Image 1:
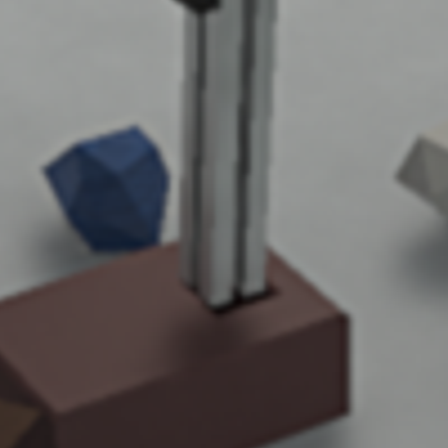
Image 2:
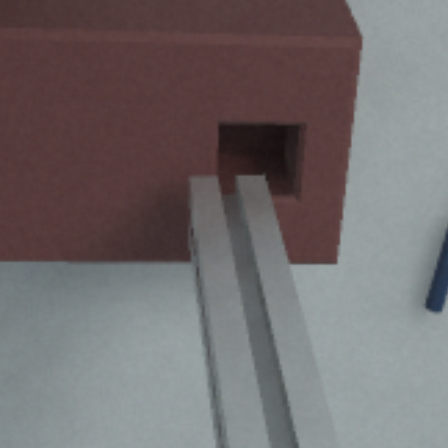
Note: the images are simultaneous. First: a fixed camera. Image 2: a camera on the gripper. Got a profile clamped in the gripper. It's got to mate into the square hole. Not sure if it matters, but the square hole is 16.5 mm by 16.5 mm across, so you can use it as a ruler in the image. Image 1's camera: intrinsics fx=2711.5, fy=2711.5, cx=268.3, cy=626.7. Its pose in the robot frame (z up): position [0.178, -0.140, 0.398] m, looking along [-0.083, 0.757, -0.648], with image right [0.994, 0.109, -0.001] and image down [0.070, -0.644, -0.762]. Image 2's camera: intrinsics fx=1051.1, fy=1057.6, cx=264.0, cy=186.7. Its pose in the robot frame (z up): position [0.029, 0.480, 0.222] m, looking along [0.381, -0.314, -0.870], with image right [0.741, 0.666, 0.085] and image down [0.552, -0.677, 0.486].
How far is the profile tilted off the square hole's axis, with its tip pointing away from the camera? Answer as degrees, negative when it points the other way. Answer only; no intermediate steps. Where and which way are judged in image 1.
-1
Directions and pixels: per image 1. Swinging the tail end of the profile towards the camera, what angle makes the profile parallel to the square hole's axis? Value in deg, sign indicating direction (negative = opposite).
1
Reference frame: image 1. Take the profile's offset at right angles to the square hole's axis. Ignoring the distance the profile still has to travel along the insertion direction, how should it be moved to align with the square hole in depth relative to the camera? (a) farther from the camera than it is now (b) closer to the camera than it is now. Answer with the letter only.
a
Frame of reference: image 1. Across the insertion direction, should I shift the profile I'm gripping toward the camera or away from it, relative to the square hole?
I should shift it away from the camera.
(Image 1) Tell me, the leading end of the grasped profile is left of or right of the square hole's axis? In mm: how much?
Left, 2.2 mm
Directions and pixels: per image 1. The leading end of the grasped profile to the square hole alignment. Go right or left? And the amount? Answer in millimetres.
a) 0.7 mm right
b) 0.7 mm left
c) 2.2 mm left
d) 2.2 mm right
d
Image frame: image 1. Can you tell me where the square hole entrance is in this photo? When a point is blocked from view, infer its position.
[230, 286]
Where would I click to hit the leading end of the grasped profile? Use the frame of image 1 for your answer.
[220, 282]
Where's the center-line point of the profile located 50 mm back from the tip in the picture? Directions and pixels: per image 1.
[227, 95]
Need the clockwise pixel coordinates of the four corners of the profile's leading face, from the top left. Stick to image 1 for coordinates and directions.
[177, 276], [230, 260], [264, 289], [211, 305]
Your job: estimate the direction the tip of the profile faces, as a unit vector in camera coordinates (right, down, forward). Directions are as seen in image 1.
[-0.04, 0.78, 0.63]
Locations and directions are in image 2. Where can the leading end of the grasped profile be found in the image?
[226, 208]
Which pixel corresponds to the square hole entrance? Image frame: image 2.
[257, 163]
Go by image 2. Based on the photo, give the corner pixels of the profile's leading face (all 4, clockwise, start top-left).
[189, 176], [264, 174], [261, 238], [188, 241]
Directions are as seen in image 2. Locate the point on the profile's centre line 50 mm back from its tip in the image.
[257, 366]
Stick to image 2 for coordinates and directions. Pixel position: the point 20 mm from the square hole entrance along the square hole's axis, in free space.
[266, 212]
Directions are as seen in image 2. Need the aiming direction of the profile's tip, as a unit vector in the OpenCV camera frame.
[-0.13, -0.49, 0.86]
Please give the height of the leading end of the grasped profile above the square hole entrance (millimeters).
7.1 mm
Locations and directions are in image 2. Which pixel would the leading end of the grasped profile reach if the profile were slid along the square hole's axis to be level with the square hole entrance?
[224, 191]
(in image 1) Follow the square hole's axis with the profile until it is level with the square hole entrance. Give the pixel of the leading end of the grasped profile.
[221, 307]
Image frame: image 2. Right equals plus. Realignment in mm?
7.6 mm
